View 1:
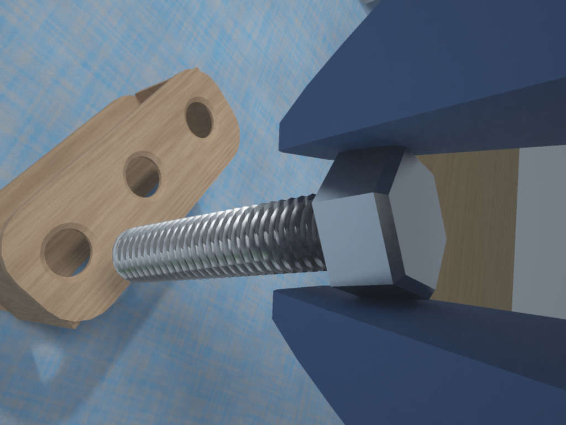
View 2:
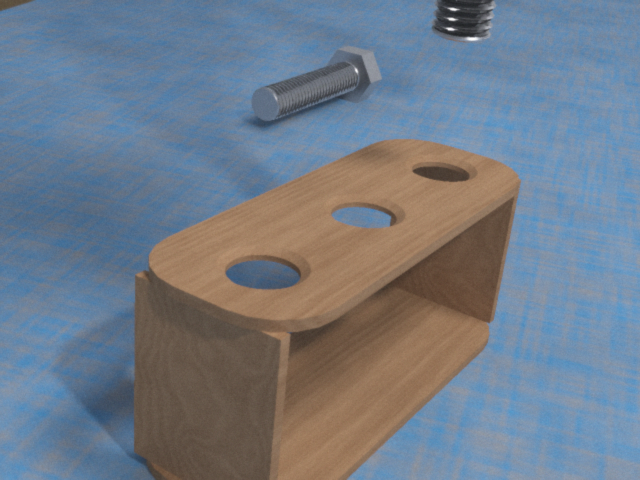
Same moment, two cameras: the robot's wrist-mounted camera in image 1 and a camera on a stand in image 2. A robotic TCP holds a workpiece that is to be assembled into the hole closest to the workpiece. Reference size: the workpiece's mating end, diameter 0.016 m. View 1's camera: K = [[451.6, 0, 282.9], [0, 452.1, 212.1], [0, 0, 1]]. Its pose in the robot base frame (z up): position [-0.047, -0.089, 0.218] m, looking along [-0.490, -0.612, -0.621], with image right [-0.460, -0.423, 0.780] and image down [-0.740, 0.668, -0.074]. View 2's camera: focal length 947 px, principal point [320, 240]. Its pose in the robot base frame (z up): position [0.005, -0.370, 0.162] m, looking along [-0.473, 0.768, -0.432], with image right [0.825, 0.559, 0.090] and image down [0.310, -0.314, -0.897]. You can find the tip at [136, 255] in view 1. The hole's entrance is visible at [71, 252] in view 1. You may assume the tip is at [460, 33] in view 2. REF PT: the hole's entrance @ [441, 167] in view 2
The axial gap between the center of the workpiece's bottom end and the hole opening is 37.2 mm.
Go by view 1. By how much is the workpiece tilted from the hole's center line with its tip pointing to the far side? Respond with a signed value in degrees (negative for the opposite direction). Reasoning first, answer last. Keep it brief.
If it were straight, the workpiece would be seen about 33° from end-on
It's seen about 34° from end-on
Its tail end leans 34 - 33 = 1° to the far side, so its tip points to the near side
=> -1

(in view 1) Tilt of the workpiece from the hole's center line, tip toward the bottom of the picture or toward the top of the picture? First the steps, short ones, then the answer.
Tip at [136, 255]
50 mm back along its center line: [272, 237]
If it were straight, that would be at [271, 251]
The difference has a component of 13.3 px toward the top of the picture
At about 4.69 px/mm, that's 13.3 / 4.69 = 2.8 mm
Its tail end leans asin(2.8 / 50) = 3° that way, so its tip points toward the bottom of the picture
=> down
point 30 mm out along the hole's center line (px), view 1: [121, 250]
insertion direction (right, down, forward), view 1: [-0.78, 0.07, 0.62]
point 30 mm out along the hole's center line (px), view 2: [457, 62]
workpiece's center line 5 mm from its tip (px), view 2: [463, 15]
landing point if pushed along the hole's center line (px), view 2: [439, 165]
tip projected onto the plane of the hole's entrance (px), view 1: [71, 256]
